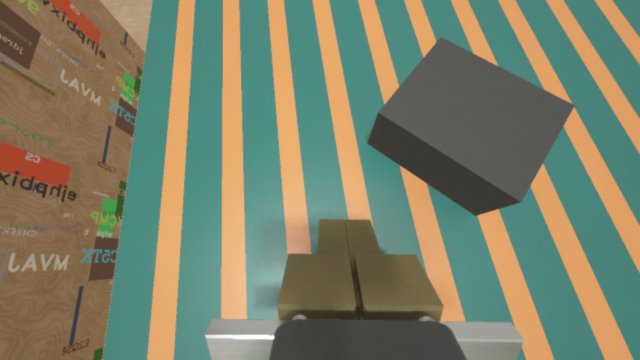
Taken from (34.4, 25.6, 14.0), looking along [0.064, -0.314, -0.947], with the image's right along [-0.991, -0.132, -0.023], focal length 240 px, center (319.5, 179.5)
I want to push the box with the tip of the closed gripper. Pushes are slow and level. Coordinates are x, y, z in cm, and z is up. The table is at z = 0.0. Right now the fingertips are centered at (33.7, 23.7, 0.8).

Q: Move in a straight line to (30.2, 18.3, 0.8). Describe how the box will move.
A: It slides, and turns clockwise by about 10° (seen from above).
